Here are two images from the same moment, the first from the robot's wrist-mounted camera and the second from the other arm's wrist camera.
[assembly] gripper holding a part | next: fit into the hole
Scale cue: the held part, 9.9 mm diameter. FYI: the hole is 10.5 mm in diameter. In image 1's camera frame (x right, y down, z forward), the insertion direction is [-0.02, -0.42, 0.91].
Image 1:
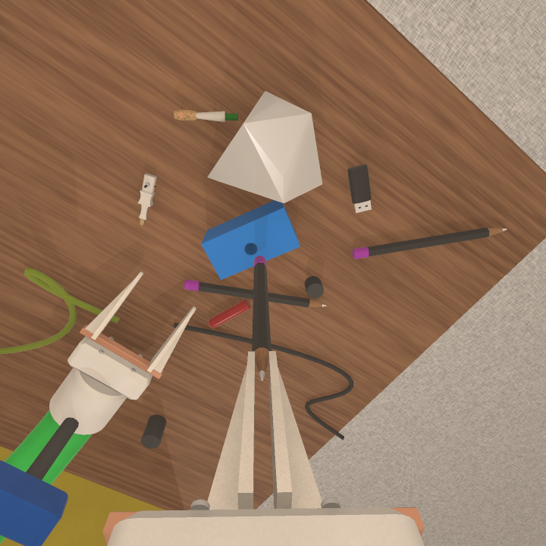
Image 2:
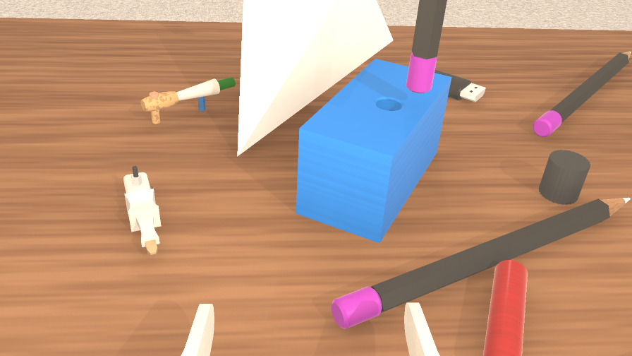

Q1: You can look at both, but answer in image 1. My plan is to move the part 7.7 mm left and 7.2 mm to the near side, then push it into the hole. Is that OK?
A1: Yes. It's already straight, so go ahead.
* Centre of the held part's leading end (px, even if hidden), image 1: (260, 260)
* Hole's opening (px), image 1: (251, 249)
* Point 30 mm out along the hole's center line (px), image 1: (250, 263)
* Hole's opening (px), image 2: (388, 103)
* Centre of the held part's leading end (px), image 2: (418, 88)
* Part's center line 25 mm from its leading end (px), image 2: (428, 26)
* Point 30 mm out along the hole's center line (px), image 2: (398, 30)
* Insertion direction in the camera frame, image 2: [-0.05, 0.82, 0.57]
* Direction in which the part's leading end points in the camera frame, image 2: [-0.05, 0.82, 0.57]
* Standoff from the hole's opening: 7.5 mm
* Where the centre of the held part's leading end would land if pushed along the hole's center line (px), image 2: (415, 105)
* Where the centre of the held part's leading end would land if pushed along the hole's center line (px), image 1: (260, 257)

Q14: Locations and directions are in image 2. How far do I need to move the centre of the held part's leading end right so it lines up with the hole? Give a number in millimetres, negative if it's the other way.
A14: -10.5

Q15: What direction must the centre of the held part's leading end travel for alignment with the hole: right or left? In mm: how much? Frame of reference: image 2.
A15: Left, 10.5 mm
